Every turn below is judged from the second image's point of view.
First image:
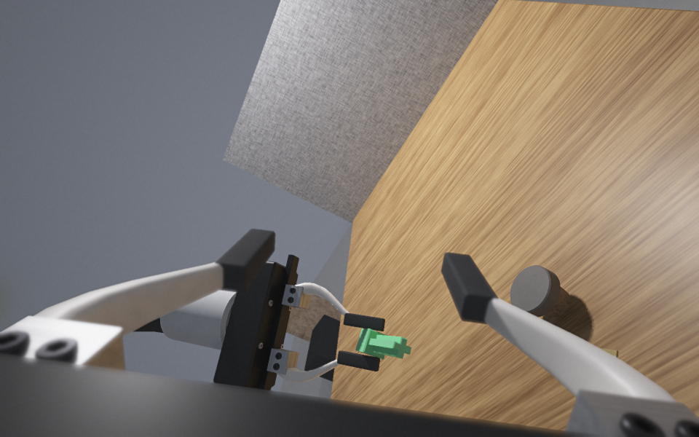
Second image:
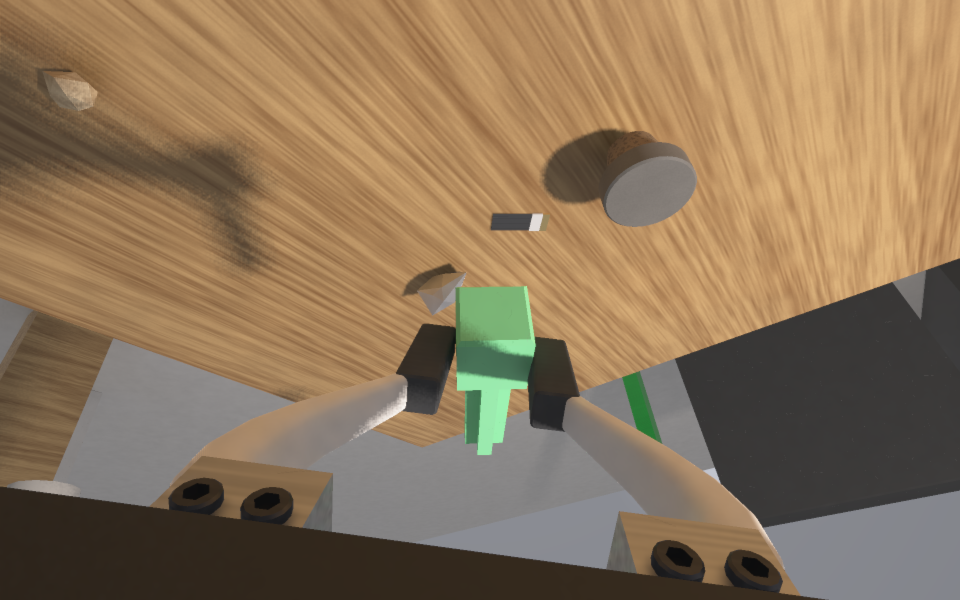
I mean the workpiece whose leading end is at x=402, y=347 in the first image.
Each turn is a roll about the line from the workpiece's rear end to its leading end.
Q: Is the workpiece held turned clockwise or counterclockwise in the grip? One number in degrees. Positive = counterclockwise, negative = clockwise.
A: 9

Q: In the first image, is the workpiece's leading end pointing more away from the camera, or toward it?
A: toward
